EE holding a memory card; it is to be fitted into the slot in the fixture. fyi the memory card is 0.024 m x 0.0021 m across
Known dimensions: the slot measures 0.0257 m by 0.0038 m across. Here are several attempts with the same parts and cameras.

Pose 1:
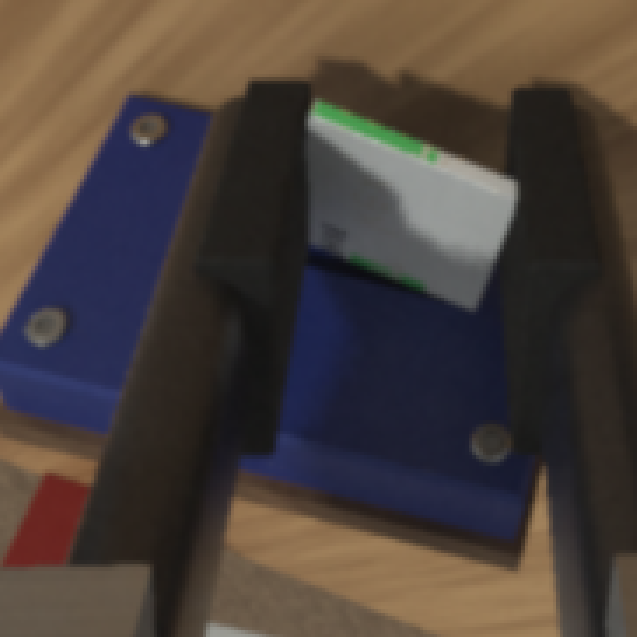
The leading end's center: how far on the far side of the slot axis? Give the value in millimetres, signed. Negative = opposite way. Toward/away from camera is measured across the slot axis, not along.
-1.5
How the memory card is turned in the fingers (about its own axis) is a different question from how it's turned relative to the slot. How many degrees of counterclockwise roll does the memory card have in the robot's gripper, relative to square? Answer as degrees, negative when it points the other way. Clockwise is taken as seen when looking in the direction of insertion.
-21
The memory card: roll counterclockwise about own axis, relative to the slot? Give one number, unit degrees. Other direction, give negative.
-6
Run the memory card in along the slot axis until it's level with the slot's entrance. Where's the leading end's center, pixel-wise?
(389, 271)

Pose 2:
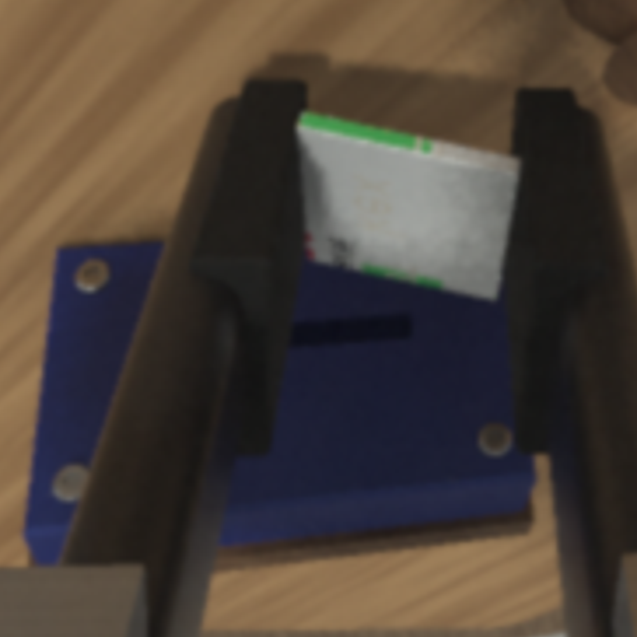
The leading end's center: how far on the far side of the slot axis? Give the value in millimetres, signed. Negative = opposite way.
-2.8
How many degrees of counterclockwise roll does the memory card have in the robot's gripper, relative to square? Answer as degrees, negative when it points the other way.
-12
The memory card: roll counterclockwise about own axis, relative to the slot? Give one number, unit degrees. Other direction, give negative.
-19
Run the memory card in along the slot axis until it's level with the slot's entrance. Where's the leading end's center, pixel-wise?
(390, 355)

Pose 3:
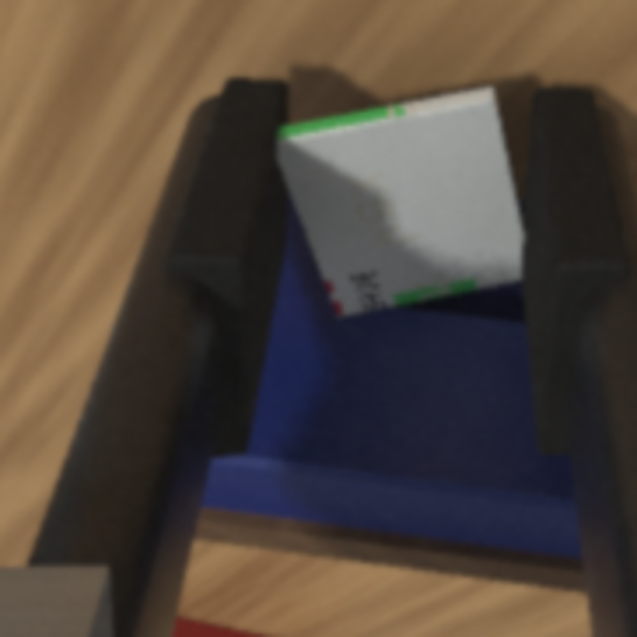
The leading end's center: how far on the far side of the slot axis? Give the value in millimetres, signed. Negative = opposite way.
0.2
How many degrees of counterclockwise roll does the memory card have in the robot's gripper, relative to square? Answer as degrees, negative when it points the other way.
5
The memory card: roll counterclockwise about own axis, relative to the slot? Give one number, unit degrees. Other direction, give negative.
17
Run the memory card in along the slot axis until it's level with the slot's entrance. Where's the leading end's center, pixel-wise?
(436, 296)

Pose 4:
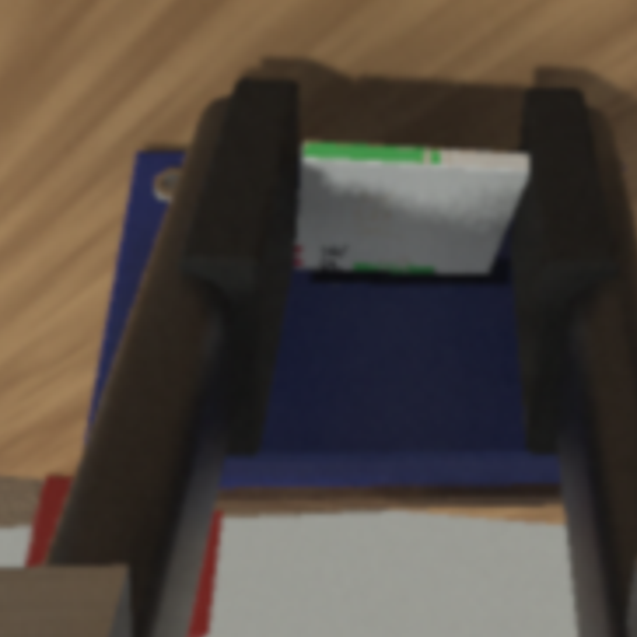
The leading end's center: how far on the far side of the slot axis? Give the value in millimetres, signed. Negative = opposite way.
0.2
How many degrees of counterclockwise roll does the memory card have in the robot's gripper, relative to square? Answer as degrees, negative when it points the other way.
0
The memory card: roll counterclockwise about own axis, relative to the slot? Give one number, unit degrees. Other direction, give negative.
0
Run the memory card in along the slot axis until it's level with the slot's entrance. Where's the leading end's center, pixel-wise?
(392, 268)

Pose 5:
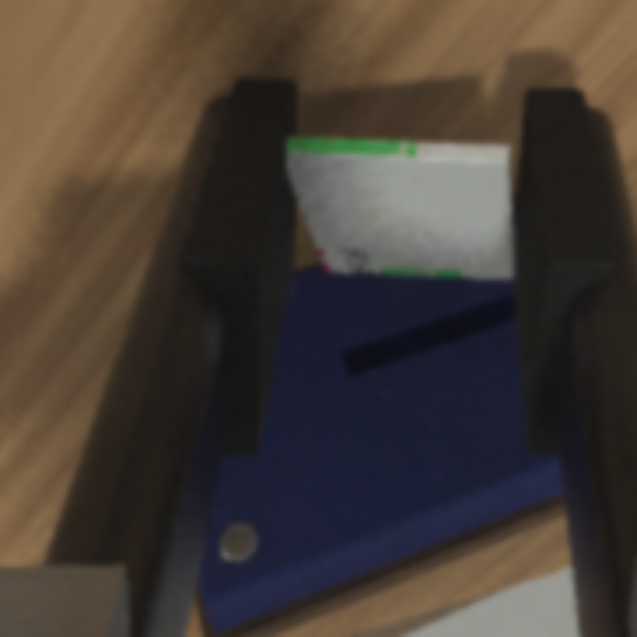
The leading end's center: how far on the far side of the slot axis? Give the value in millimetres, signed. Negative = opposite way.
-1.1
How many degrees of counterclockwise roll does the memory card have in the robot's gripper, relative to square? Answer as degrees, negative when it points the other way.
-5
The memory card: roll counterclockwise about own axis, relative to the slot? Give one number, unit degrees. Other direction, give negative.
-25
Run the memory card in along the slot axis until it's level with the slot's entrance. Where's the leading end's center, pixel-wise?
(416, 341)

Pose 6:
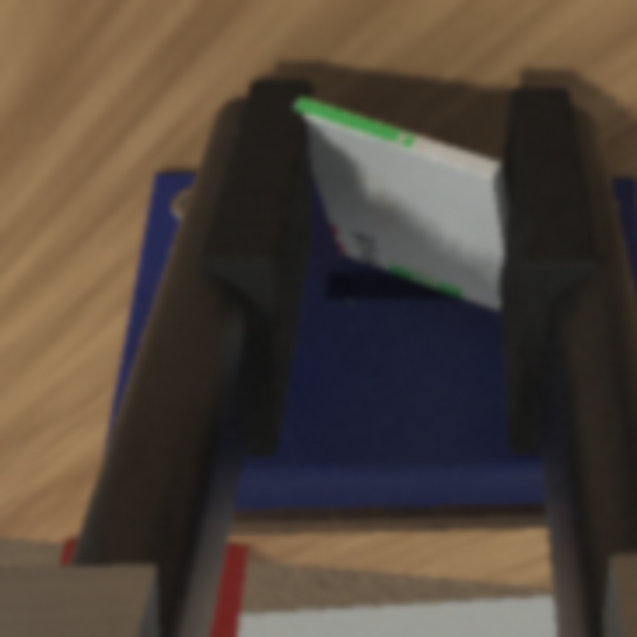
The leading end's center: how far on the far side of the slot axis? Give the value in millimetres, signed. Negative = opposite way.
-0.7
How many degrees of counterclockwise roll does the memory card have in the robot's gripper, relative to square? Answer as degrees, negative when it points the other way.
-25
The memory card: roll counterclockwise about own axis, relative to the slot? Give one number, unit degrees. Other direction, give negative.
-24
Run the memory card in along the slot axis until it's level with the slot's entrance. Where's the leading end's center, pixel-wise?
(428, 290)

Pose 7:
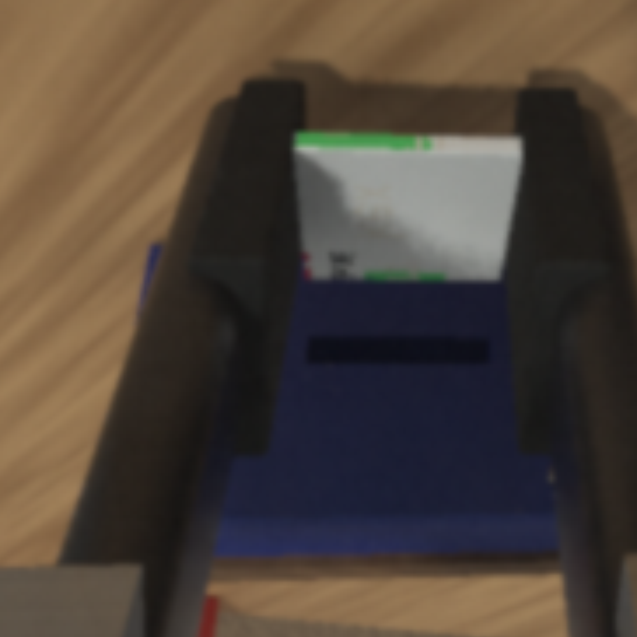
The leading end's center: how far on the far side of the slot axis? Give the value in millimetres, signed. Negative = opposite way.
0.0
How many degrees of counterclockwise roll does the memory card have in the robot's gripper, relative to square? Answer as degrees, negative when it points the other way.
0
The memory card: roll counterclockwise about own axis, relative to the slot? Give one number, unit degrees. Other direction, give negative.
0
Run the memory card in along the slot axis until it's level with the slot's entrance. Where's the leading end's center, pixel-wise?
(399, 349)

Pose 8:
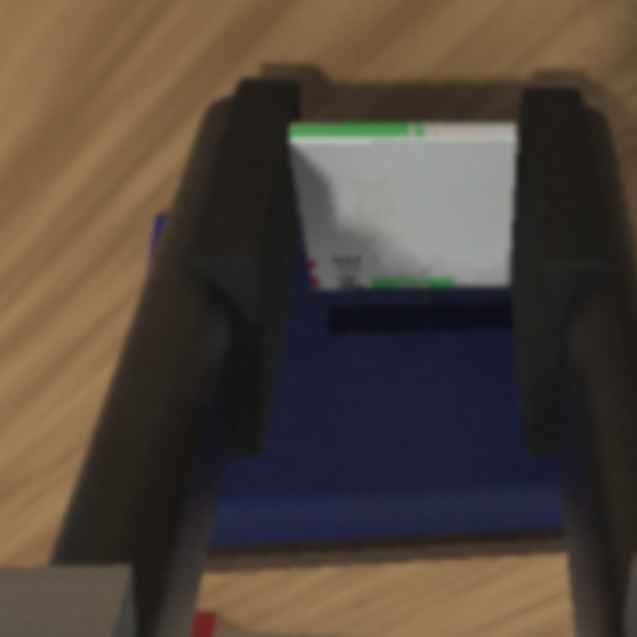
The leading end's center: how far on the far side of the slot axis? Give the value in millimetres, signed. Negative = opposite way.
-0.8
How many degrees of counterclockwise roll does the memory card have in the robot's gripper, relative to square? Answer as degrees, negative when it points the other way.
0
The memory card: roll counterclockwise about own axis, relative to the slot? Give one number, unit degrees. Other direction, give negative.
-2
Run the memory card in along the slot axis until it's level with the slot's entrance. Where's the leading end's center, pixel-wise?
(408, 322)
